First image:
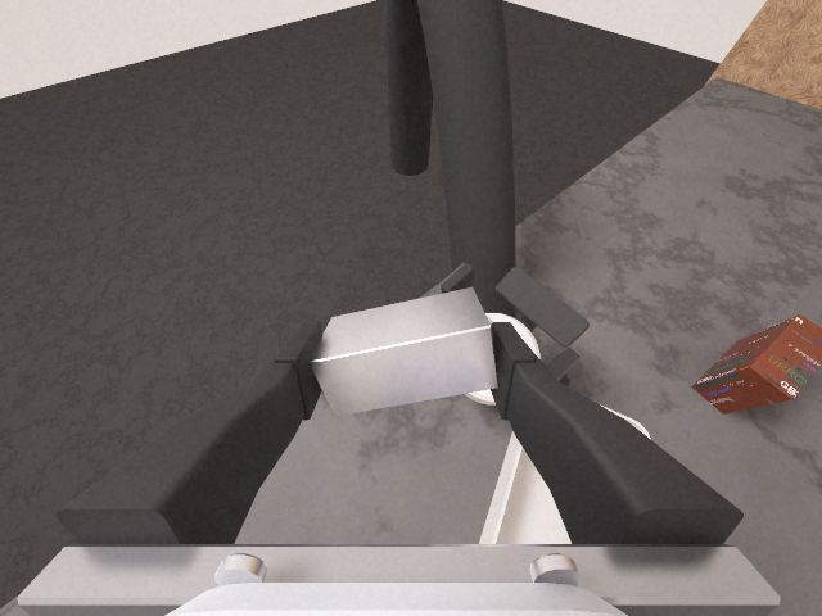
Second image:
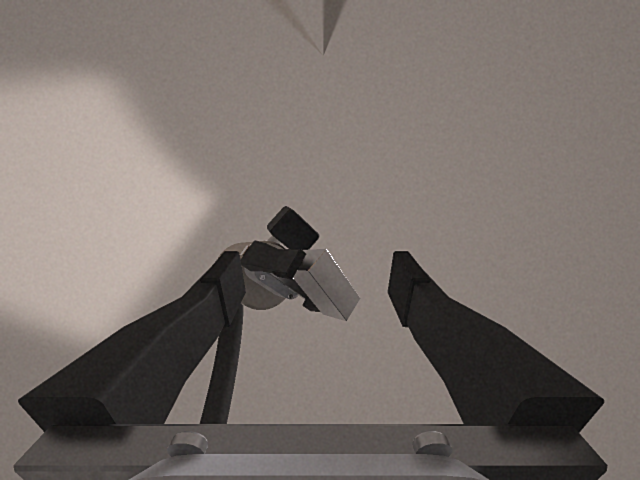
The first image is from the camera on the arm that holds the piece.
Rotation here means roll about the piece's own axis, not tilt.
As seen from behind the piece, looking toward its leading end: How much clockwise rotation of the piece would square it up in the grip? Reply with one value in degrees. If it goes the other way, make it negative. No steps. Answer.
13
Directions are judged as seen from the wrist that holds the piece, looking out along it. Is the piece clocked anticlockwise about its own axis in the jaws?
yes
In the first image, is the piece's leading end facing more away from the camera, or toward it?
away
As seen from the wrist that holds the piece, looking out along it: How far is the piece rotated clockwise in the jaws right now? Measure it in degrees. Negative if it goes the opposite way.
-13
